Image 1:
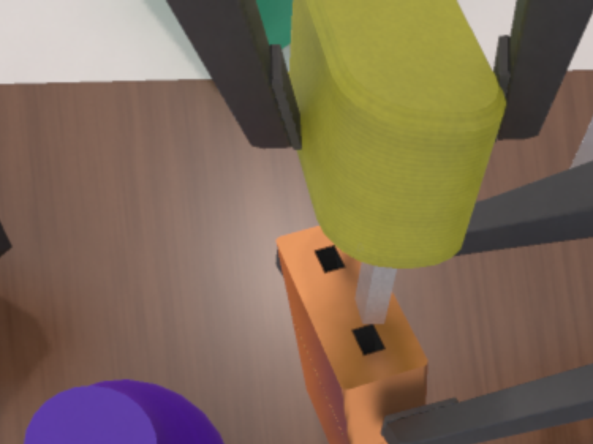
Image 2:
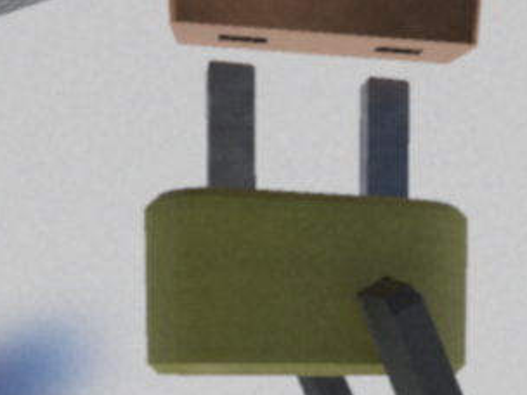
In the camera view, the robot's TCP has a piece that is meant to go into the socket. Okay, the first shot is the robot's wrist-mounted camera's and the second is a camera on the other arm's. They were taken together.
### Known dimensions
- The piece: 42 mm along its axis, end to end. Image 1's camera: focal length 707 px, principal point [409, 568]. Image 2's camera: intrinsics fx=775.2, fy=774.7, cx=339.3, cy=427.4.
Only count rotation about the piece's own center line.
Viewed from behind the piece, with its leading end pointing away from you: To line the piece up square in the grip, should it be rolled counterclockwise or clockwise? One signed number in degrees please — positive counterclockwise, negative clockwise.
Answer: -13.7
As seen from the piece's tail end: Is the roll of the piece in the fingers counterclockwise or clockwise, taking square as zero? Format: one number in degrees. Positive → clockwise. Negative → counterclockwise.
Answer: -13.7
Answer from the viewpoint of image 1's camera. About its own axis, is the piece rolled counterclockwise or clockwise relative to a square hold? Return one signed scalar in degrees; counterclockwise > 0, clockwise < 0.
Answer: +13.7
